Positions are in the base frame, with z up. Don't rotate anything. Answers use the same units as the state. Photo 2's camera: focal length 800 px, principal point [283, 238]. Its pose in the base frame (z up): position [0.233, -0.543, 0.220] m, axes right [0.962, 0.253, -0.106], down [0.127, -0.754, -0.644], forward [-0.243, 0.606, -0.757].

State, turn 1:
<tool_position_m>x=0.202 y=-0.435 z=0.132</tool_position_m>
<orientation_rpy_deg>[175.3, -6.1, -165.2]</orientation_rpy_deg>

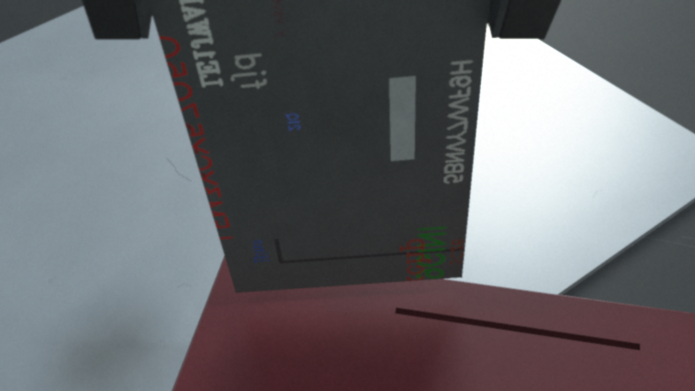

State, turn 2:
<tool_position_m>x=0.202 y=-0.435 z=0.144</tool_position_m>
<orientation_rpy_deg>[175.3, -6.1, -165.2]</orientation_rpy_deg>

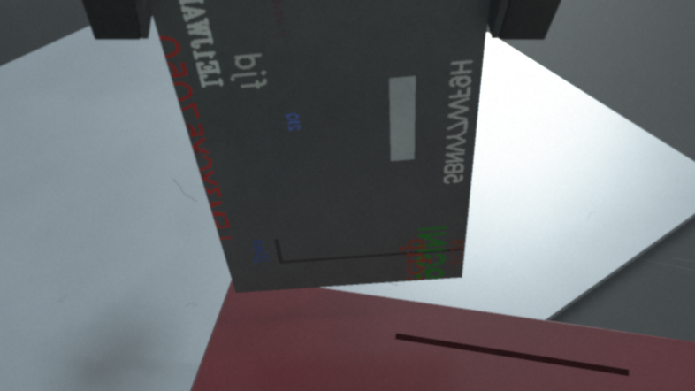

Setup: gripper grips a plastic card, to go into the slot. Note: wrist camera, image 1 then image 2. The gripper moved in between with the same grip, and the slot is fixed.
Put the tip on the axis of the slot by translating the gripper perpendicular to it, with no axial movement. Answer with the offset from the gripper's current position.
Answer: x=0.039 y=-0.001 z=0.000
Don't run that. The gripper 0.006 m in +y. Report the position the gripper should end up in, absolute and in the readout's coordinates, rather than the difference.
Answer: x=0.202 y=-0.429 z=0.144
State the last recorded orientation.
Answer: [175.3, -6.1, -165.2]
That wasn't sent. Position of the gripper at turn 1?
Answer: x=0.202 y=-0.435 z=0.132
